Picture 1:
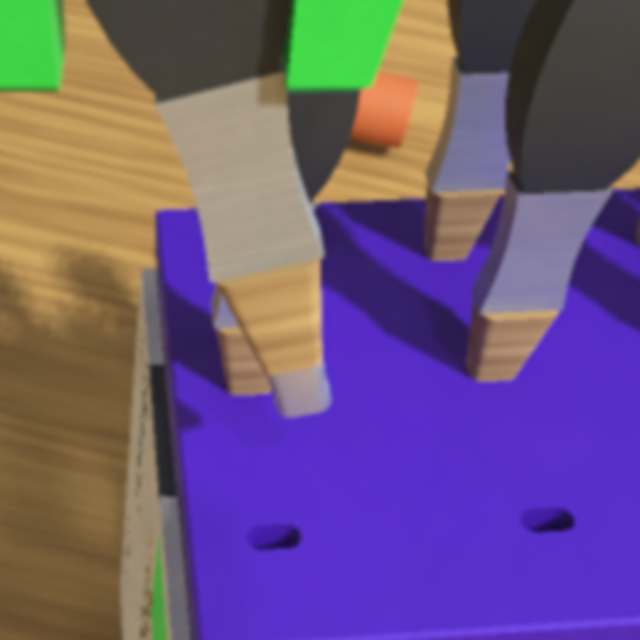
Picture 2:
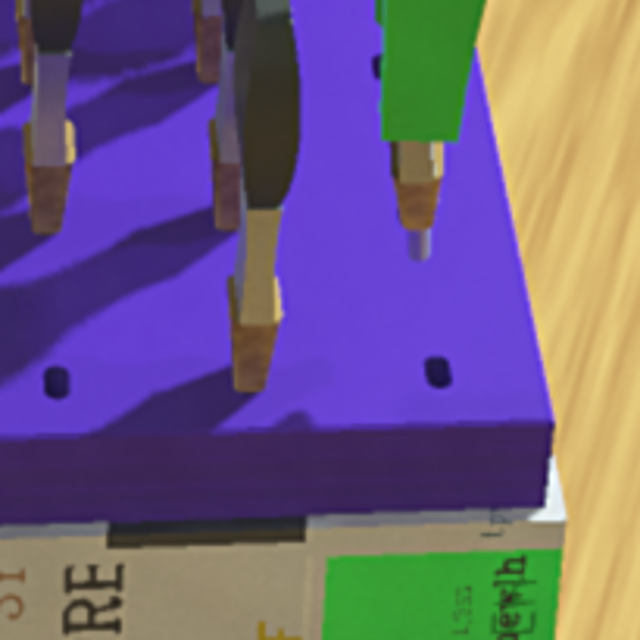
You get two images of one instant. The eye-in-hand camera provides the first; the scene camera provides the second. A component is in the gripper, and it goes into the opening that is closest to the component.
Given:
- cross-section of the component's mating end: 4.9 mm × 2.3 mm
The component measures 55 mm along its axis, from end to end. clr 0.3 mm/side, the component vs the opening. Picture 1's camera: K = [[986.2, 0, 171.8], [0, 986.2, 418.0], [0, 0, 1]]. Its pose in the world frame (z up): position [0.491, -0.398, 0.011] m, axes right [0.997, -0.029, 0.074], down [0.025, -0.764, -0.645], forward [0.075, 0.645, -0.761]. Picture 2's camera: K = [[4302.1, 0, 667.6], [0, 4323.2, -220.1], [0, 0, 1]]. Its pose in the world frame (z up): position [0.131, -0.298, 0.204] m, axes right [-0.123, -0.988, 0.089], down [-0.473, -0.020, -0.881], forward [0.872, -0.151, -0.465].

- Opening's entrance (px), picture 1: (273, 537)
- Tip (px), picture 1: (304, 406)
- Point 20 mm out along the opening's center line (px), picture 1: (292, 404)
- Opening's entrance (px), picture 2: (438, 372)
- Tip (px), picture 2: (418, 244)
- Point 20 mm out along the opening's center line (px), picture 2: (451, 225)
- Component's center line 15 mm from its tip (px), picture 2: (416, 158)
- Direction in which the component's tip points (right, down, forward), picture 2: [-0.03, 0.67, 0.74]
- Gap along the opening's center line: 16.1 mm
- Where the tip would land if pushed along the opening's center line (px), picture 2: (407, 361)
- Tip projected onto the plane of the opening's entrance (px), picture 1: (288, 510)
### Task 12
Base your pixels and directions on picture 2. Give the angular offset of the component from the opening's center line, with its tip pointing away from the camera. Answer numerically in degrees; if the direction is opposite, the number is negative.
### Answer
16
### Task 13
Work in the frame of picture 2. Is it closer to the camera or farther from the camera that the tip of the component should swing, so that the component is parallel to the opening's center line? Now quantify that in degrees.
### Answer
Closer, 16°
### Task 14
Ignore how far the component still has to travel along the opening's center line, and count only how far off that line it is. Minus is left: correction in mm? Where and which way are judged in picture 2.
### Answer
3.4 mm
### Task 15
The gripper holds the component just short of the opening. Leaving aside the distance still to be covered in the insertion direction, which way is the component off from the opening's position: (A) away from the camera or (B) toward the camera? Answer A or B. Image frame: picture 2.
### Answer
A
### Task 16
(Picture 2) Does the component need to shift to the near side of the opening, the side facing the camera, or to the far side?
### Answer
near
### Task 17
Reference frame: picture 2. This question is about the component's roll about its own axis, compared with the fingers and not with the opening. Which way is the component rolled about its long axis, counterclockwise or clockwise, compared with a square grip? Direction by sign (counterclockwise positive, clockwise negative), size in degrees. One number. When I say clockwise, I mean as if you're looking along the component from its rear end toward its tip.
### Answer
-1
